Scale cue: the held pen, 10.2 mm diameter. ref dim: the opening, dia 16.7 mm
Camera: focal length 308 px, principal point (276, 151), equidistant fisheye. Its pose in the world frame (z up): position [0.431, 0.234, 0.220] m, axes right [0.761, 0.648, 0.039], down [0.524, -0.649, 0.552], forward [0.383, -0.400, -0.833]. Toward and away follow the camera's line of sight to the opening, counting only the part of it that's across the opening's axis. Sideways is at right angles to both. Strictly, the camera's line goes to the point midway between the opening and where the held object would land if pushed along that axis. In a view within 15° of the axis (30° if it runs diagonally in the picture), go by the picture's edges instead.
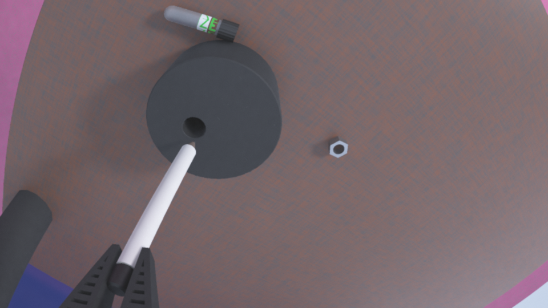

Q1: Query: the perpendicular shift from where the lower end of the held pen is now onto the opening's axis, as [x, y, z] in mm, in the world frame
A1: [-5.0, 5.5, 0.0]
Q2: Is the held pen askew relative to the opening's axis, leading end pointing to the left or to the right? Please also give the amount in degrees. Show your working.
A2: Leading end at (194, 141)
50 mm back along its center line: (168, 186)
If it were straight, that would be at (178, 187)
The difference has a component of 9.7 px to the left
At about 1.75 px/mm, that's 9.7 / 1.75 = 5.5 mm
Its tail end leans asin(5.5 / 50) = 6° that way, so its leading end points to the right
So: Right, 6 degrees
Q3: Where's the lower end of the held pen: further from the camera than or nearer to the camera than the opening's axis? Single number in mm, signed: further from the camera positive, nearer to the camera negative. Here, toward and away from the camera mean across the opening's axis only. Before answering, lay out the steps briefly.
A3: Leading end at (194, 141), opening at (193, 128)
Gap along the axis ≈ 5.5 mm
Pushed straight in, it lands at (195, 137)
Its miss has a component of 8.0 px further from the camera
Scale that way ≈ 1.21 px/mm
Offset = 8.0 / 1.21 = 6.6 mm
So: 6.6
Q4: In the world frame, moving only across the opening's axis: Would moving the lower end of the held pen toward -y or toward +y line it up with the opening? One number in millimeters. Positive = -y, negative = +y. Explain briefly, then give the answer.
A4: Move to the right ≈ -3.4 mm, along [0.97, 0.26, 0.00]
Move further from the camera ≈ -6.6 mm, along [0.26, -0.97, 0.00]
y: -3.4 × 0.26 + -6.6 × -0.97 = 5.5 mm
So: -5.5
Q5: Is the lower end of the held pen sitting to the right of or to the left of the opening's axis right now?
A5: Right
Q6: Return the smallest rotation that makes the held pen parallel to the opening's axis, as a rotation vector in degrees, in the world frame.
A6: [-3, 6, 0]
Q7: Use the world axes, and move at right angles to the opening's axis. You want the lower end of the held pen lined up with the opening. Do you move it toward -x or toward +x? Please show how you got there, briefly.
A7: Move to the right ≈ -3.4 mm, along [0.97, 0.26, 0.00]
Move further from the camera ≈ -6.6 mm, along [0.26, -0.97, 0.00]
x: -3.4 × 0.97 + -6.6 × 0.26 = -5.0 mm
So: -x
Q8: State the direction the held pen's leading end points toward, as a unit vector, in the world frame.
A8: [0.10, 0.06, -0.99]
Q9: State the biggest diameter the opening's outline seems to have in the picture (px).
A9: 24 px
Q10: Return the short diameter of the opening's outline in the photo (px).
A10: 20 px
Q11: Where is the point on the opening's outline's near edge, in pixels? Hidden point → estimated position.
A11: (197, 118)
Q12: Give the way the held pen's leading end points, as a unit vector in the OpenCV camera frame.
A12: [0.07, -0.53, 0.84]
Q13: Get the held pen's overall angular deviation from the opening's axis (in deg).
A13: 7 degrees
